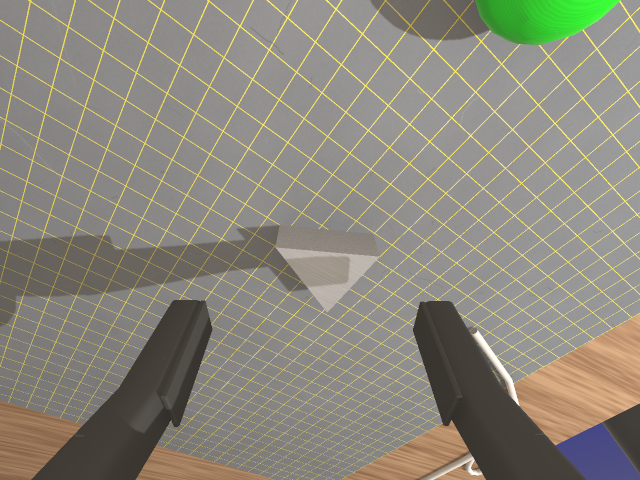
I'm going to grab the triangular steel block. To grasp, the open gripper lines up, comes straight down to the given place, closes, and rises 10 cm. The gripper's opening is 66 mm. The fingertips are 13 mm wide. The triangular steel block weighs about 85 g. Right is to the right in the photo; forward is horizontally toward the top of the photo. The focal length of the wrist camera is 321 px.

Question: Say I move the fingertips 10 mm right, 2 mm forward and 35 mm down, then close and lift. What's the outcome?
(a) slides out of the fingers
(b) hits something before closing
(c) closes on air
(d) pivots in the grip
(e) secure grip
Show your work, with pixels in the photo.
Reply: Open fingertips: (258, 247) and (419, 248)
Their height above the table: 9 mm
Way in: clear.
The fingers overlap it by 7 mm from their tips.
Width at the pads: 39 mm
Once gripped, the pads press on it head-on.
Weight: about 85 g
Center of mass: (327, 261), 8 mm horizontally from the middle of where it's gripped
The pads can hold that.
Answer: e
